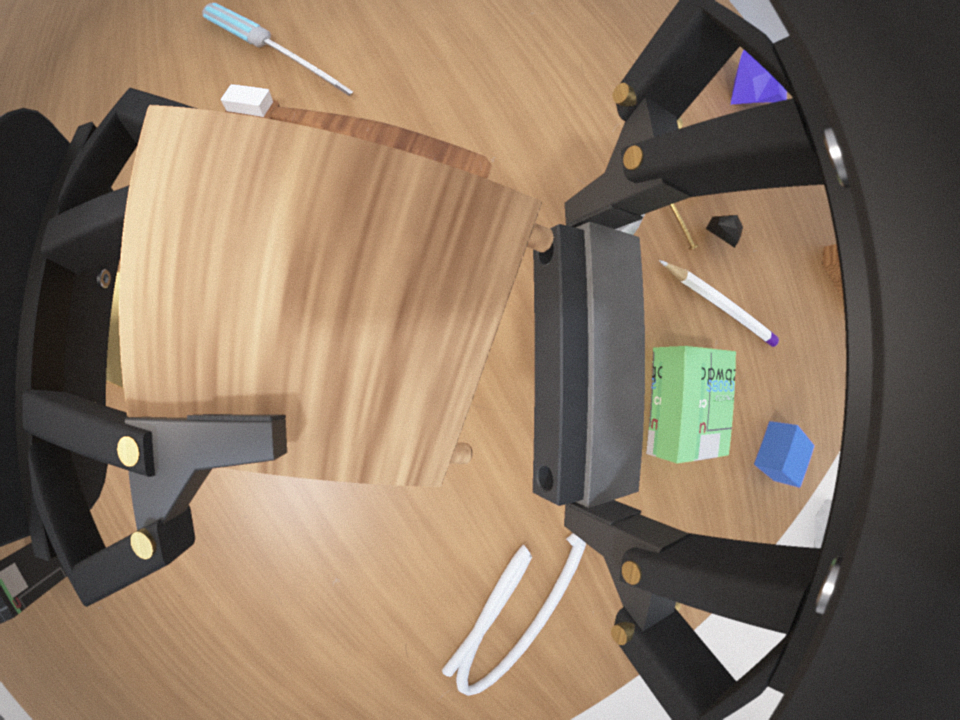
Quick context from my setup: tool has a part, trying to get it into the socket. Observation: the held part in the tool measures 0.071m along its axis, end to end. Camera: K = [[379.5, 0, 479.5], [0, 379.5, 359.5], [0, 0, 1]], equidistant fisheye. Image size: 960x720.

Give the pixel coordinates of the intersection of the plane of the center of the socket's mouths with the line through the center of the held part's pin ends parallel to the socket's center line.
(541, 357)

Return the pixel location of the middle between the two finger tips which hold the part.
(280, 315)

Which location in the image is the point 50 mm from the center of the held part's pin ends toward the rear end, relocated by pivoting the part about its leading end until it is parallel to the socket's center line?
(233, 356)

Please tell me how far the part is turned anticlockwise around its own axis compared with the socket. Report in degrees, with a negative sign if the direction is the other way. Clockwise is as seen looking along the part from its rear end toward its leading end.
-25

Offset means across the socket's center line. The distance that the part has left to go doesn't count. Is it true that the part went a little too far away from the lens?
Yes

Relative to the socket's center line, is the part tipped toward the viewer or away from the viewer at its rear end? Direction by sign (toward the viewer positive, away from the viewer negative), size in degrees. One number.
0

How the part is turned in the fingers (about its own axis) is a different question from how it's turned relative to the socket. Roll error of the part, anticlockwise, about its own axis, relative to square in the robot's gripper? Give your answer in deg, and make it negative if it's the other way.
-32

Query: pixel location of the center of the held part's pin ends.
(505, 356)

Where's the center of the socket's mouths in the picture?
(546, 365)

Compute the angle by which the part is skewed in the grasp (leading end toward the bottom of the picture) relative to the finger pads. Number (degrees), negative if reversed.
+8

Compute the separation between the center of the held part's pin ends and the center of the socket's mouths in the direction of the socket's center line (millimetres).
9 mm

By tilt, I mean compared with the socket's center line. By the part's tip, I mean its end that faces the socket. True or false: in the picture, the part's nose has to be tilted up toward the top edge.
True

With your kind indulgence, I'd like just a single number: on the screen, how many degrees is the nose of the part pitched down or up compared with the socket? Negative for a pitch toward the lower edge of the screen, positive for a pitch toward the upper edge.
-9°

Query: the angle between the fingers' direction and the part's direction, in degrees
14°

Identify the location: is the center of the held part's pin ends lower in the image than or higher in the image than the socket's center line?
higher

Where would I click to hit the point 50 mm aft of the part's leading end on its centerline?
(238, 309)
